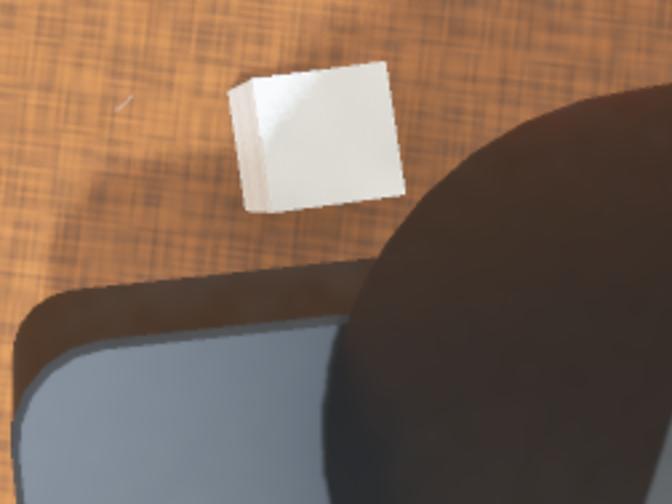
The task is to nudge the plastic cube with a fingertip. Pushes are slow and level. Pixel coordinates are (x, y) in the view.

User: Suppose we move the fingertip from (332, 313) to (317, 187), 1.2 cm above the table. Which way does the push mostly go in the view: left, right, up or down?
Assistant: up

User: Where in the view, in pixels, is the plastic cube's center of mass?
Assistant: (311, 139)

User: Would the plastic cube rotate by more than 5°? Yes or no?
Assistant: No
